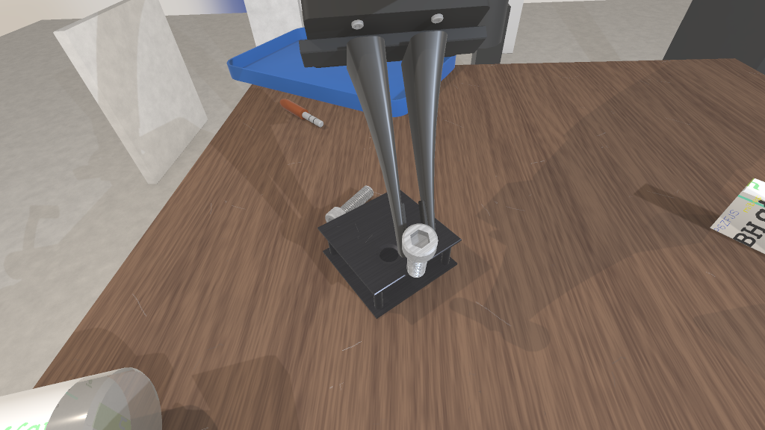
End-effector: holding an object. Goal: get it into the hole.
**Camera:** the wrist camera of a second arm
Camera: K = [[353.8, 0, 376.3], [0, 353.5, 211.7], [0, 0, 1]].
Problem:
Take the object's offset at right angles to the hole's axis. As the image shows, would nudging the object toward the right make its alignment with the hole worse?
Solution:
Yes
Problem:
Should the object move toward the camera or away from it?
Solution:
away
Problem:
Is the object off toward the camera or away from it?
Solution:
toward
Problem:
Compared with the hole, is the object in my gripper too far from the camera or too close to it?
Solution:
It's too close to the camera.
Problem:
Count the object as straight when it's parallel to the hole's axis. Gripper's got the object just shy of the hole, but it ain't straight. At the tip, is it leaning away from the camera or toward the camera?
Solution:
Away
